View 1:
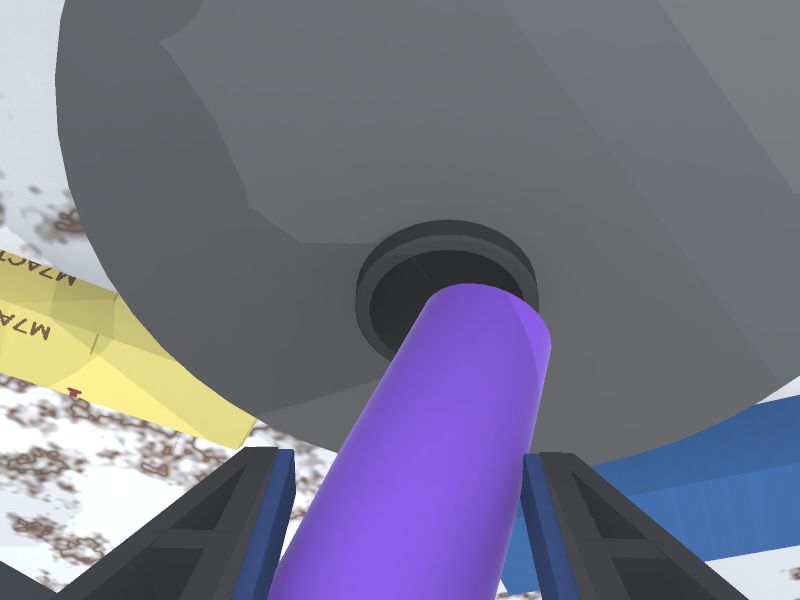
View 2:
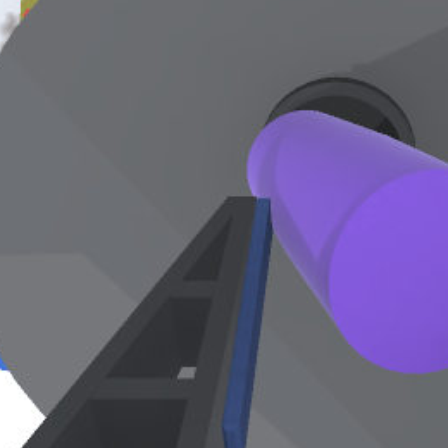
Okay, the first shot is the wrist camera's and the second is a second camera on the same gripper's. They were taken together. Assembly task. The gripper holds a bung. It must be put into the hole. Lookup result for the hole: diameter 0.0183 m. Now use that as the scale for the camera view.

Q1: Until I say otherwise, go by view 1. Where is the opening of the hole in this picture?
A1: [446, 312]
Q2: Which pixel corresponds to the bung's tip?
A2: [484, 334]
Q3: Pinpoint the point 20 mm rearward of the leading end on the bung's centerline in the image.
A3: [429, 475]
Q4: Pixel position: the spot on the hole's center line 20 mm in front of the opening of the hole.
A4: [451, 445]
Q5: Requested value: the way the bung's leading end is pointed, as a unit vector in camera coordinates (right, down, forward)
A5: [0.34, -0.66, 0.67]
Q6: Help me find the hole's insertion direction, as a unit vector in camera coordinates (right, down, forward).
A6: [0.02, -0.64, 0.77]
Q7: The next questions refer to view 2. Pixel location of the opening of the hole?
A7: [337, 160]
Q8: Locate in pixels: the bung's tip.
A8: [303, 167]
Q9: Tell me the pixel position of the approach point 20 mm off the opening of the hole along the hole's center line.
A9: [331, 211]
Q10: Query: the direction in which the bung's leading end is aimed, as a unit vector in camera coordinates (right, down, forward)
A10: [-0.32, -0.18, 0.93]
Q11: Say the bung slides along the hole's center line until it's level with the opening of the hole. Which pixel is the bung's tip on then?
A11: [305, 159]
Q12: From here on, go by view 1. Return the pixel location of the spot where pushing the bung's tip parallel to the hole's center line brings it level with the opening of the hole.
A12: [482, 314]
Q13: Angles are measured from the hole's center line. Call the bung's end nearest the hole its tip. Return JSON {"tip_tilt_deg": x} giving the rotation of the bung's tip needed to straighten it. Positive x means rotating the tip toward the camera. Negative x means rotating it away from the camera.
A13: {"tip_tilt_deg": -2}
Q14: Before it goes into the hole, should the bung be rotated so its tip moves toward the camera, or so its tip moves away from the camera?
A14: It should be rotated so its tip moves away from the camera.
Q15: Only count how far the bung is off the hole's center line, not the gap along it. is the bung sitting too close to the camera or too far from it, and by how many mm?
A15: too far from the camera, 0.7 mm
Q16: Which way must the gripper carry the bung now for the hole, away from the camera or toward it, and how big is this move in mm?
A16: Toward the camera, 0.7 mm.
